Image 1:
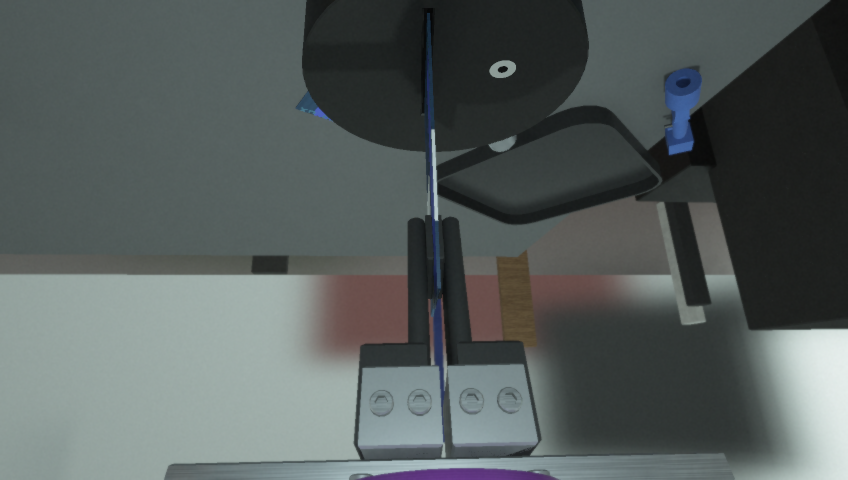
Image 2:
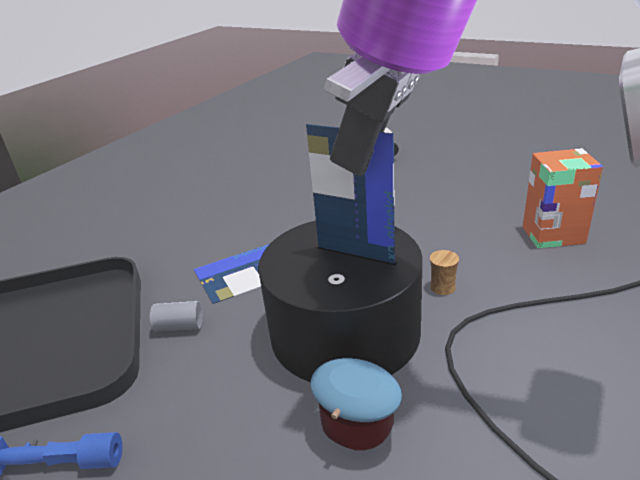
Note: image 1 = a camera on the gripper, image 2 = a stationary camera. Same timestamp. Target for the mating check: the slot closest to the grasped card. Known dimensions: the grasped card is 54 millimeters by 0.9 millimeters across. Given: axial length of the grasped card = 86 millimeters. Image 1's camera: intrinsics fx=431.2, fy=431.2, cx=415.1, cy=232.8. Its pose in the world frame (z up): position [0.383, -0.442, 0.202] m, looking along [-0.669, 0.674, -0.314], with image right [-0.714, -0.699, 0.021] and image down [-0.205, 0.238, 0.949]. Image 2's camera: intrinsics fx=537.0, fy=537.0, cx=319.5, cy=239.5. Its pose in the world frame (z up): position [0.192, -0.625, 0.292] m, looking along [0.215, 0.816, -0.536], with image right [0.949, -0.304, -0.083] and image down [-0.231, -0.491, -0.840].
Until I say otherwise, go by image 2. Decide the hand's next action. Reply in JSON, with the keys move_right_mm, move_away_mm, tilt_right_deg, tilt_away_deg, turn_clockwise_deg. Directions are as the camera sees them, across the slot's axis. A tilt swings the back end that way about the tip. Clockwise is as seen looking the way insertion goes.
{"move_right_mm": 0.0, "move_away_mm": 0.0, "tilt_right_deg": 0, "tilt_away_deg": 0, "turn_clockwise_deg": 0}
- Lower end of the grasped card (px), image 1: (426, 71)
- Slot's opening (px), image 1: (426, 70)
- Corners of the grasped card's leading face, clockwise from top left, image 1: (426, 16), (429, 16), (426, 111), (424, 111)
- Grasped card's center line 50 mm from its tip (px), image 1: (431, 196)
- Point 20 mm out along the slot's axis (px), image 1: (428, 118)
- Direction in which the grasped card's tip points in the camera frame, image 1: [-0.02, -0.95, 0.31]
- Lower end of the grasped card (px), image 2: (355, 254)
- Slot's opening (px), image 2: (355, 254)
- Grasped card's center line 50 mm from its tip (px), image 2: (351, 185)
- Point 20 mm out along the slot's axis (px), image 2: (353, 228)
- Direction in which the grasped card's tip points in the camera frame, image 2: [0.08, 0.84, 0.54]
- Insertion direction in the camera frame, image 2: [0.08, 0.84, 0.54]
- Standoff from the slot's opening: 0.1 mm
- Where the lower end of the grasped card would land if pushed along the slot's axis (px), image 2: (355, 254)
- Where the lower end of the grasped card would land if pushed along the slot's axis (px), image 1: (426, 70)
